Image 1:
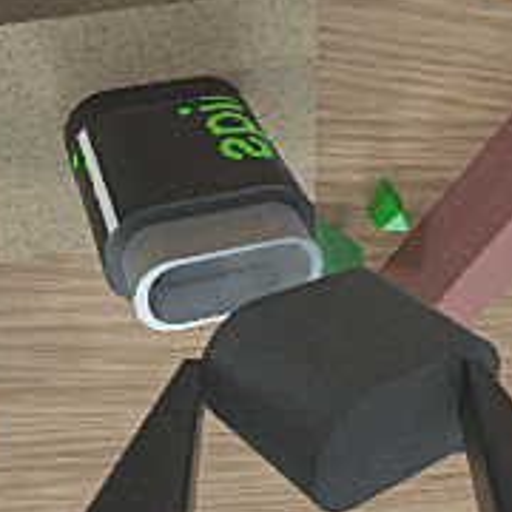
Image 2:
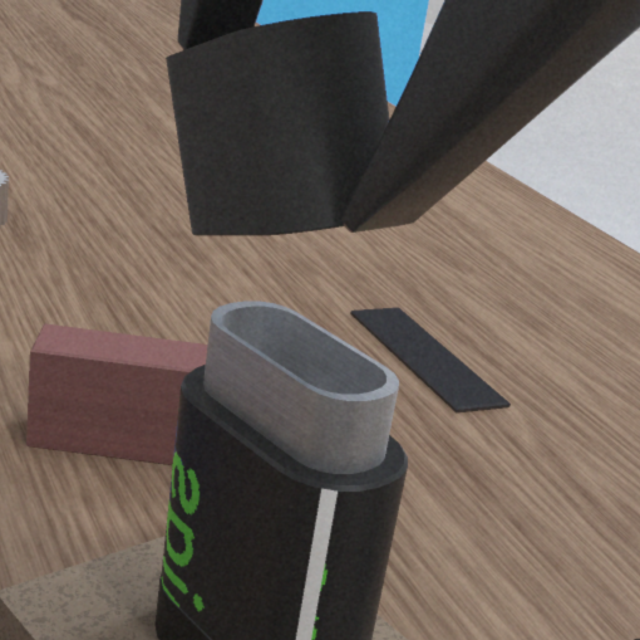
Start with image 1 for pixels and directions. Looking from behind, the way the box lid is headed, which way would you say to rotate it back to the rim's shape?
Counterclockwise.
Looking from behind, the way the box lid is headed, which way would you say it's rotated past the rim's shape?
Clockwise.
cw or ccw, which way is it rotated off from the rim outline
cw
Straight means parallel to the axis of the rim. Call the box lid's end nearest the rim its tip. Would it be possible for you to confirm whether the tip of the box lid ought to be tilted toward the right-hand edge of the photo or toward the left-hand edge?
It ought to be tilted toward the right-hand edge.
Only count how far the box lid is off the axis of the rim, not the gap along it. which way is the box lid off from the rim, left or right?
right
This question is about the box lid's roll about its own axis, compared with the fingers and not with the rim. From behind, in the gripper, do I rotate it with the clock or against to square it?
against
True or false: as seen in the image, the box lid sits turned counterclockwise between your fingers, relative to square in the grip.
False
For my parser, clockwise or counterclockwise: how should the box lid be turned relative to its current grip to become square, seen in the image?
counterclockwise
